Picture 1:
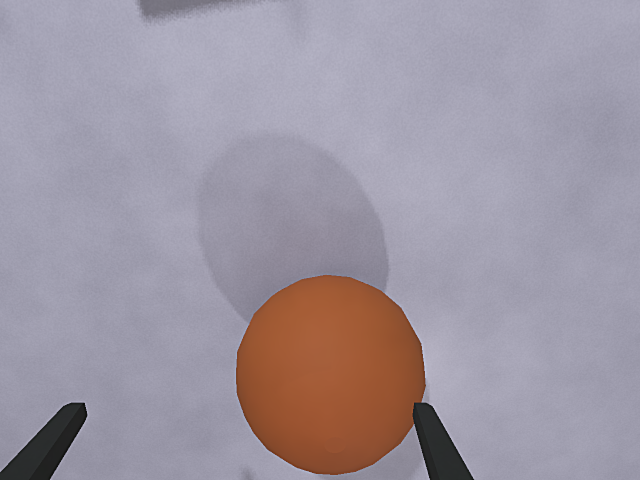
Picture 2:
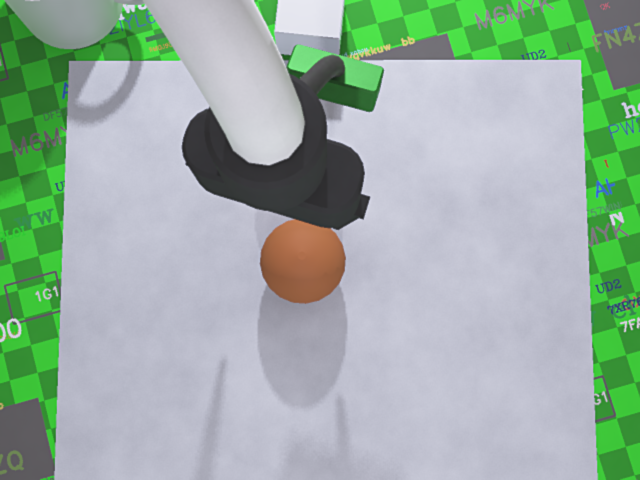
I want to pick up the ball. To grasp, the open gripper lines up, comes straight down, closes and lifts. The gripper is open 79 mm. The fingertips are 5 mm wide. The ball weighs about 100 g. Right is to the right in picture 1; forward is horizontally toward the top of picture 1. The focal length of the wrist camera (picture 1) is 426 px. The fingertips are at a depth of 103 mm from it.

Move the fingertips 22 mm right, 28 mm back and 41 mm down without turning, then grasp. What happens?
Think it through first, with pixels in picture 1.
Open fingertips: (220, 383) and (441, 383)
Their height above the table: 42 mm
Way in: clear.
The fingers overlap it by 27 mm from their tips.
Width at the pads: 66 mm
Once gripped, the pads press on it about 10° from head-on.
Weight: about 100 g
Center of mass: (330, 368), 2 mm horizontally from the middle of where it's gripped
The pads can hold that.
Answer: It's held firmly, and lifts cleanly.
